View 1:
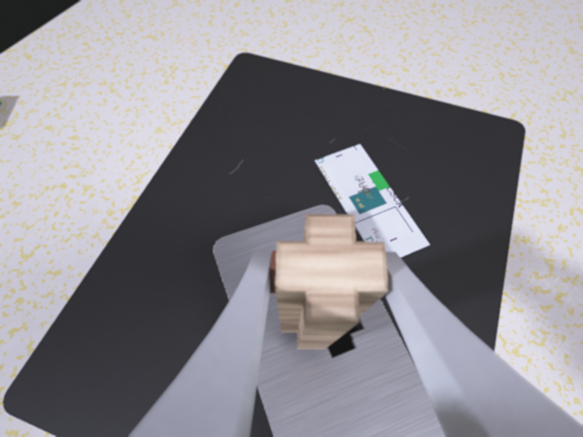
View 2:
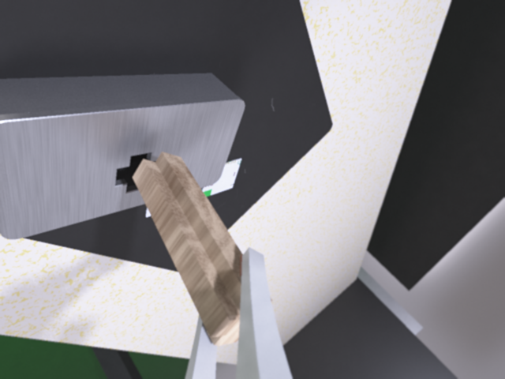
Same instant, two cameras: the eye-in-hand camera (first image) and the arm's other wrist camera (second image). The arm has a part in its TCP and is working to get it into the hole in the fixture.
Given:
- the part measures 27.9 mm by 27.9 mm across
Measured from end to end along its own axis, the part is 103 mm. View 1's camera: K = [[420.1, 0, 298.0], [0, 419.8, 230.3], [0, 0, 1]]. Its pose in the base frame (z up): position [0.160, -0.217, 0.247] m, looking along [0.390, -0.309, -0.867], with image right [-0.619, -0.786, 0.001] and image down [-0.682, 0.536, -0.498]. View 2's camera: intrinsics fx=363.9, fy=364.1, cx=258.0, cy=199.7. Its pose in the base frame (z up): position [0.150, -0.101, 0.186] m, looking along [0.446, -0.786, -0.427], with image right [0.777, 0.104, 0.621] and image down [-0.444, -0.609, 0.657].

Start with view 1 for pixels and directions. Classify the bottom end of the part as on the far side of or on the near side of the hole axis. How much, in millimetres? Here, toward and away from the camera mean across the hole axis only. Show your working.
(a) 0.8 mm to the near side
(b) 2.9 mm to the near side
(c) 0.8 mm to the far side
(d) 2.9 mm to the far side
View 1: tip at (310, 319), hole at (333, 326)
View 2: tip at (158, 172), hole at (139, 173)
Let g be the gap along the axis, d the offset away from view 1's camera, and s the offset to the right in view 1
s ≈ -11.5 mm
In view 1 it looks 0.4 mm out along the axis: 0.3 g + 0.95 d + 0.08 s = 0.4
In view 2 it looks 5.7 mm out along the axis: 0.77 g + 0.58 d + 0.27 s = 5.7
Solving: g = 13.6 mm, d = -2.9 mm
=> b
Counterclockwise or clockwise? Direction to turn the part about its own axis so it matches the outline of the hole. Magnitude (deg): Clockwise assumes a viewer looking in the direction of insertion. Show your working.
Across its tip, its midline runs from (284, 319) to (337, 319)
Matched to the hole, that would run from (285, 329) to (335, 309)
So it's rolled about 21° clockwise
=> 21° counterclockwise
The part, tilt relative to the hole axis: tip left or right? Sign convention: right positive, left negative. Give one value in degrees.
-3
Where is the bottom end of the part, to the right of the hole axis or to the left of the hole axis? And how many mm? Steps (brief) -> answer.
Tip at (310, 319), hole at (333, 326)
Gap along the axis ≈ 13.8 mm
Pushed straight in, it lands at (309, 327)
Its miss has a component of 22.6 px left
Scale that way ≈ 1.97 px/mm
Offset = 22.6 / 1.97 = 11.5 mm
=> 11.5 mm left
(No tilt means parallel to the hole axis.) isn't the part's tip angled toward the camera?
no
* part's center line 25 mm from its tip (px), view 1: (313, 311)
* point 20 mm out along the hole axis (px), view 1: (336, 313)
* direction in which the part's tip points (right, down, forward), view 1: [-0.02, 0.33, 0.94]
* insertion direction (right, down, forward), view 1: [0.00, 0.50, 0.87]
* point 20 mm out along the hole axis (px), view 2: (155, 194)
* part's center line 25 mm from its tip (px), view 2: (175, 200)
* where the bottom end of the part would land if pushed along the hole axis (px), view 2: (147, 157)
